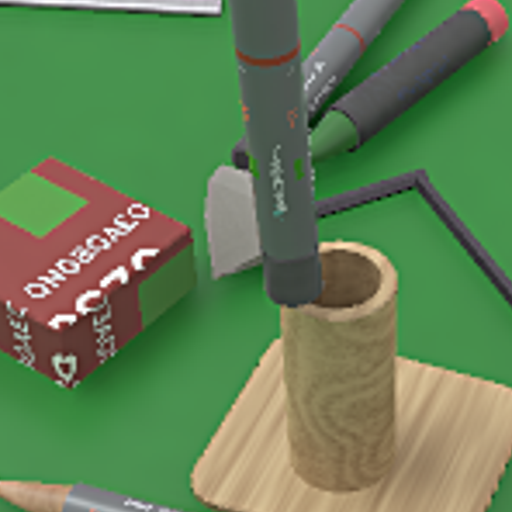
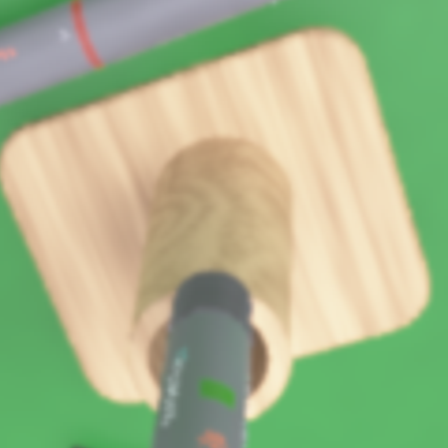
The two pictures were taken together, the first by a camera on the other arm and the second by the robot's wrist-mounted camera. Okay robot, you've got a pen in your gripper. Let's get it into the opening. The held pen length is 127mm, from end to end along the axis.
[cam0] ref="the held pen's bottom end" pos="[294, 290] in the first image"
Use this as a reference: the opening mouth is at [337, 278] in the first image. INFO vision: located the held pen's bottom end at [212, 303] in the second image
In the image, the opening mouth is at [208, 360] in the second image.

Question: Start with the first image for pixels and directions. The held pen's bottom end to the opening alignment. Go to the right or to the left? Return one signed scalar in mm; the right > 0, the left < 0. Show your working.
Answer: Leading end at [294, 290], opening at [337, 278]
Gap along the axis ≈ 4.1 mm
Pushed straight in, it lands at [295, 307]
Its miss has a component of 43.4 px to the left
Scale that way ≈ 5.55 px/mm
Offset = 43.4 / 5.55 = 7.8 mm
Final answer: 7.8
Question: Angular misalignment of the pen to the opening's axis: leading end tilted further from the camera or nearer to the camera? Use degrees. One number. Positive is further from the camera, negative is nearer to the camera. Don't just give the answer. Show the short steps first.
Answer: Leading end at [294, 290]
50 mm back along its center line: [269, 65]
If it were straight, that would be at [282, 56]
The difference has a component of 8.4 px nearer to the camera
At about 3.74 px/mm, that's 8.4 / 3.74 = 2.2 mm
Its tail end leans asin(2.2 / 50) = 3° that way, so its leading end points further from the camera
Final answer: 3
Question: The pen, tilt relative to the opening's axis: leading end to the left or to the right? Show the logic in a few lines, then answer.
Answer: Leading end at [294, 290]
50 mm back along its center line: [269, 65]
If it were straight, that would be at [282, 56]
The difference has a component of 12.8 px to the left
At about 6.43 px/mm, that's 12.8 / 6.43 = 2.0 mm
Its tail end leans asin(2.0 / 50) = 2° that way, so its leading end points to the right
Final answer: right
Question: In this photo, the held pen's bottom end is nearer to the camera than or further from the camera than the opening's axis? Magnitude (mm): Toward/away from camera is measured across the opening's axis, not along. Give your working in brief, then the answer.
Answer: The first image: leading end at [294, 290], opening at [337, 278]
The second image: leading end at [212, 303], opening at [208, 360]
Let g be the gap along the axis, d the offset away from the first image's camera, and s the offset to the right in the first image
s ≈ -7.8 mm
In the first image it looks -1.9 mm out along the axis: 0.74 g + 0.67 d + 0.01 s = -1.9
In the second image it looks 0.0 mm across the axis (right is positive): 0.74 d - 0.68 s = 0.0
Solving: g = 4.0 mm, d = -7.2 mm
Final answer: nearer, 7.2 mm
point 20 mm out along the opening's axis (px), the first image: [335, 193]
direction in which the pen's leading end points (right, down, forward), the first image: [-0.01, 0.67, 0.74]
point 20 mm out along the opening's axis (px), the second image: [200, 443]
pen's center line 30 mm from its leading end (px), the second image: [200, 420]
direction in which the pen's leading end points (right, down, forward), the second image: [0.13, -0.57, 0.82]
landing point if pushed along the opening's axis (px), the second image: [214, 288]
